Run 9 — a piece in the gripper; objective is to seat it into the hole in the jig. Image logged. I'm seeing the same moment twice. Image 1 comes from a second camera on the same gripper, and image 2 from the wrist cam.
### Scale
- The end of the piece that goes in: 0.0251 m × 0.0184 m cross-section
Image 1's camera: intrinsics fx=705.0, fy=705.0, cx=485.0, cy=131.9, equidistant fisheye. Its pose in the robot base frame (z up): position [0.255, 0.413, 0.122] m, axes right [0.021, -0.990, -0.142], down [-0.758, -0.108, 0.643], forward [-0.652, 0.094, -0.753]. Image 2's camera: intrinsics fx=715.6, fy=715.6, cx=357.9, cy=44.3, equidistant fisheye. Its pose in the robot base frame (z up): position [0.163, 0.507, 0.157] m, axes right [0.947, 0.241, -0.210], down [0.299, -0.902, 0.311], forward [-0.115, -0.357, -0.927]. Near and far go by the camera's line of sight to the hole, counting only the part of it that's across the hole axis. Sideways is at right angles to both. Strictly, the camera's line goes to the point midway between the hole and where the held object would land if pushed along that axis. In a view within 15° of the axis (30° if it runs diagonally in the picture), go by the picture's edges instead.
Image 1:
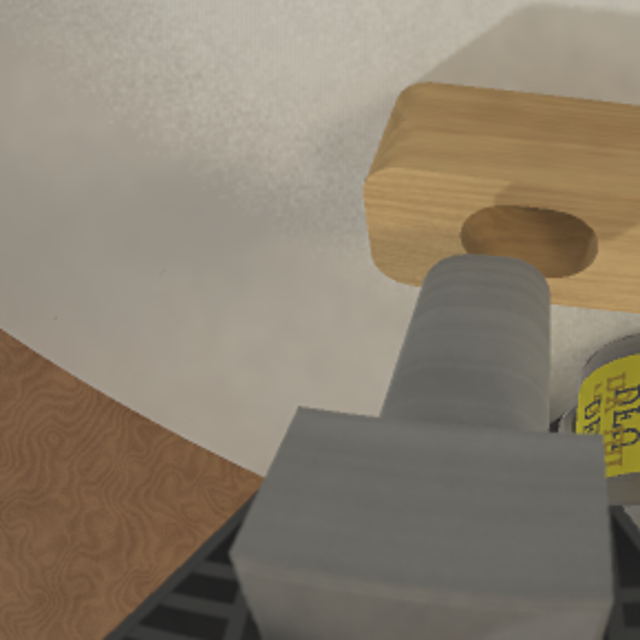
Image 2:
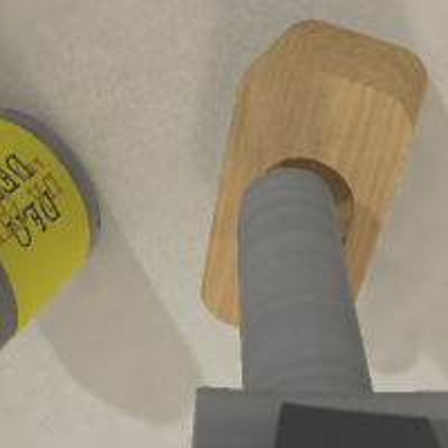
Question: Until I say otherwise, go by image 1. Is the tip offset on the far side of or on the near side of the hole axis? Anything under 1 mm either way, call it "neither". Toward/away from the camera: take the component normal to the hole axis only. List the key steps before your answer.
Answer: Image 1: tip at [486, 296], hole at [529, 243]
Image 2: tip at [284, 218], hole at [302, 213]
Let g be the gap along the axis, d the offset away from image 1's camera, and s the offset to the right in image 1
s ≈ -6.8 mm
In image 1 it looks 11.3 mm out along the axis: 0.76 g + 0.65 d + 0.02 s = 11.3
In image 2 it looks -2.9 mm across the axis (right is positive): -0.99 d + 0.15 s = -2.9
Solving: g = 13.4 mm, d = 1.9 mm
Answer: far side
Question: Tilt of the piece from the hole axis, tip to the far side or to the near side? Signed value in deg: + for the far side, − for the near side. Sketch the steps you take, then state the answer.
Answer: If it were straight, the piece would be seen about 54° from end-on
It's seen about 32° from end-on
Its tail end leans 54 - 32 = 22° to the near side, so its tip points to the far side
Answer: +22
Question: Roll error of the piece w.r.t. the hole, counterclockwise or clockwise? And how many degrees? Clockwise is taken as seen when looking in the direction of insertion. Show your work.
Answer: Across its tip, its midline runs from [422, 291] to [550, 300]
Matched to the hole, that would run from [422, 289] to [549, 302]
So it's rolled about 2° counterclockwise
Answer: 2° counterclockwise
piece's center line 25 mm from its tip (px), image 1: [472, 375]
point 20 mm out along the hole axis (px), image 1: [518, 324]
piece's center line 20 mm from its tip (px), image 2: [292, 288]
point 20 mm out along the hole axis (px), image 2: [275, 265]
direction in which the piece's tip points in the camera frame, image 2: [-0.15, -0.43, 0.89]
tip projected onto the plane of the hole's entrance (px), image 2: [302, 186]
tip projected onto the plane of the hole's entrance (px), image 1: [495, 244]
